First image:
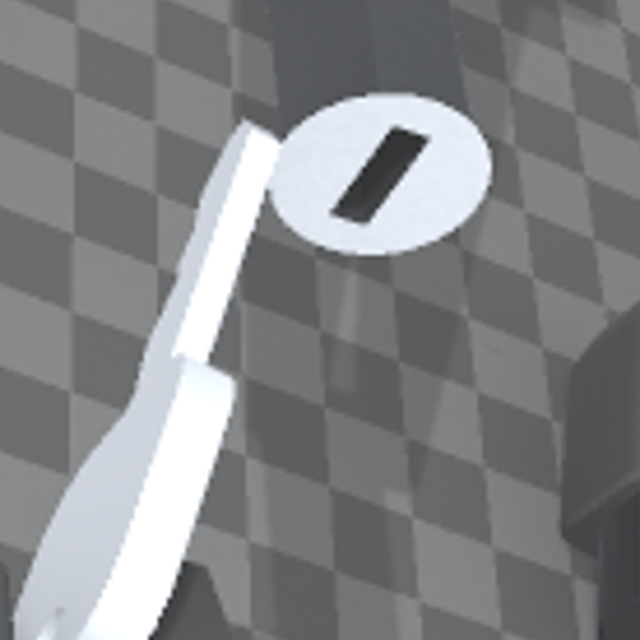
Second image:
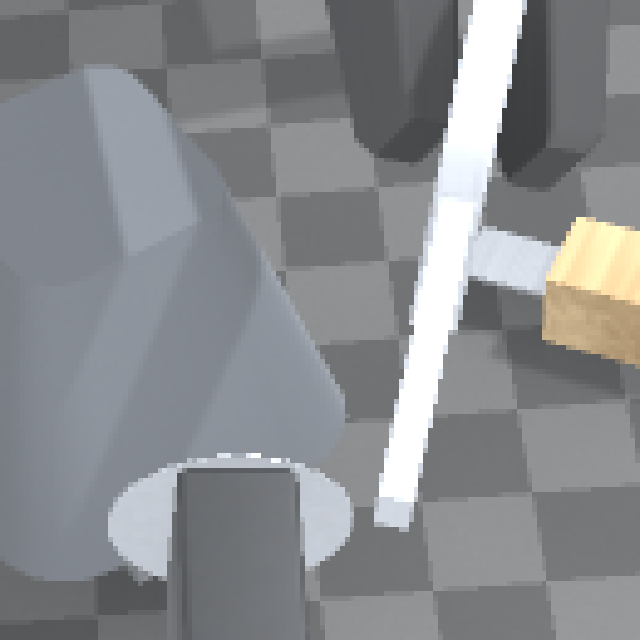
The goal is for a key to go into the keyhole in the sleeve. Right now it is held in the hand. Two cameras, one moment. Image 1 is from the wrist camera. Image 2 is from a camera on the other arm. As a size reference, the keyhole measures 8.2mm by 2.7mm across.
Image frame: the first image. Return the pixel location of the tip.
[250, 137]

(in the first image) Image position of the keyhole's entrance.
[379, 176]

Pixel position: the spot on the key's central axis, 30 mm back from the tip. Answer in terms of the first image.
[116, 519]

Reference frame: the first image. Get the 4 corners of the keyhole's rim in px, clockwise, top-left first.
[393, 124], [431, 137], [366, 226], [328, 214]

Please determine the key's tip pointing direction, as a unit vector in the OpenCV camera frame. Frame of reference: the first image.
[0.34, -0.72, 0.61]

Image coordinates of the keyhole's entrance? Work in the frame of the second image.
[230, 523]

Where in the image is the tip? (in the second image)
[393, 512]

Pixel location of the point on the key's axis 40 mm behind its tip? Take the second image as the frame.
[485, 73]

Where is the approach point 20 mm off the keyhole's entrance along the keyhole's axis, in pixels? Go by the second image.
[215, 236]

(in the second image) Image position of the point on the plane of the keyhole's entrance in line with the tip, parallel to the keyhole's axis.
[394, 521]

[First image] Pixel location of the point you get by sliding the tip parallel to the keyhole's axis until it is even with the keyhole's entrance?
[250, 130]

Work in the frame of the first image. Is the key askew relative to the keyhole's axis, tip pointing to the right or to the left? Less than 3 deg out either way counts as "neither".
right

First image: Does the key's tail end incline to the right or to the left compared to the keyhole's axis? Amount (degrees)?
left, 17 deg

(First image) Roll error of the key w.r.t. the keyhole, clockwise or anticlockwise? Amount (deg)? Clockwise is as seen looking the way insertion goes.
anticlockwise, 1 deg

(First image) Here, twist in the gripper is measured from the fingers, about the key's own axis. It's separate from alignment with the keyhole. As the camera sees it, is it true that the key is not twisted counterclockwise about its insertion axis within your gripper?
Yes

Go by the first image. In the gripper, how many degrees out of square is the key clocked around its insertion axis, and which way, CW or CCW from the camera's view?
19° CW

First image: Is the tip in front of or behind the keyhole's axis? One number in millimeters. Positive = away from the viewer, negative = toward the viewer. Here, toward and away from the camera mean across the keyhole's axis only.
-5.1

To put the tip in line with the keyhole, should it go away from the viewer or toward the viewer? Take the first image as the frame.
away

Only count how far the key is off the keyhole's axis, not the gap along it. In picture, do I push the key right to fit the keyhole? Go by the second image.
No

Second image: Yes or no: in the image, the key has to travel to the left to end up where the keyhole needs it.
Yes
